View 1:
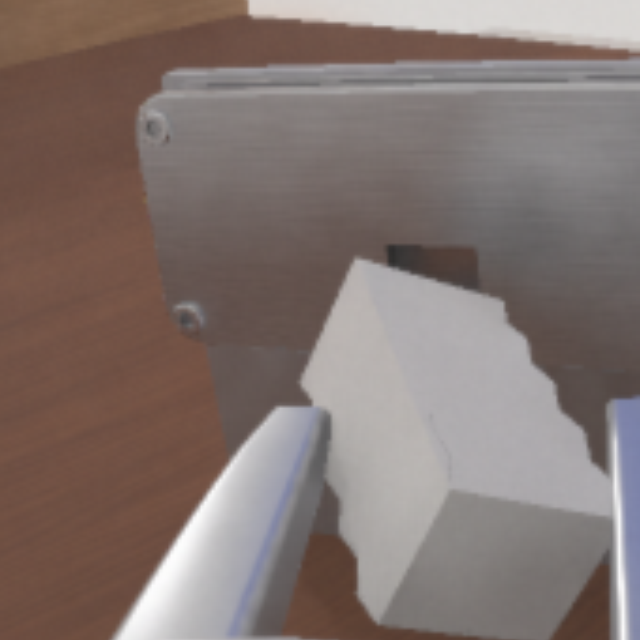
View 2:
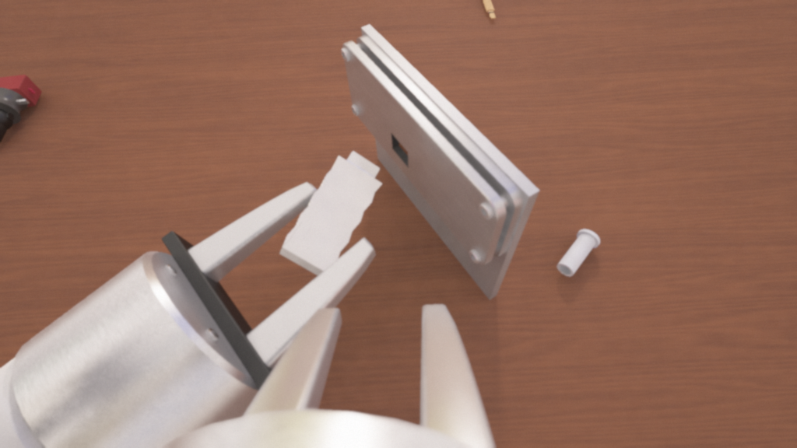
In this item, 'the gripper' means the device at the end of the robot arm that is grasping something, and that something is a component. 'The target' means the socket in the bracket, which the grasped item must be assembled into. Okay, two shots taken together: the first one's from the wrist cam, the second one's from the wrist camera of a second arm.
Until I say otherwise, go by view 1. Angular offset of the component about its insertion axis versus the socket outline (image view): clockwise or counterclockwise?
clockwise
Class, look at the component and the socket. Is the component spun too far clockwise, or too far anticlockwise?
clockwise
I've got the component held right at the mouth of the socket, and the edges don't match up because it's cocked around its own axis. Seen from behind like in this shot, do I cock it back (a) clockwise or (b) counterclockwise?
b
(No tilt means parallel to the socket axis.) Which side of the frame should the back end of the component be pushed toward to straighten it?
Left
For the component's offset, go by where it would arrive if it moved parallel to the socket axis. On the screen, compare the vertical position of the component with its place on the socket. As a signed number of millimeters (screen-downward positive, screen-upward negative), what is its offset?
-3 mm
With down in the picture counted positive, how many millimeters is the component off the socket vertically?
-3 mm
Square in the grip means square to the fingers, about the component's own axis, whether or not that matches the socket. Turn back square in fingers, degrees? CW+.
-32°
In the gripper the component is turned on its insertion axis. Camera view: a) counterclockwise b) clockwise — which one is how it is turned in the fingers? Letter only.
b
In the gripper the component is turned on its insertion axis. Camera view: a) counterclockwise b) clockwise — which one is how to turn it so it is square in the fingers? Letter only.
a
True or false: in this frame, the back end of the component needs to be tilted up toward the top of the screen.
True
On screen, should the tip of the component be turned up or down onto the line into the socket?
down
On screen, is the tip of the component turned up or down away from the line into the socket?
up
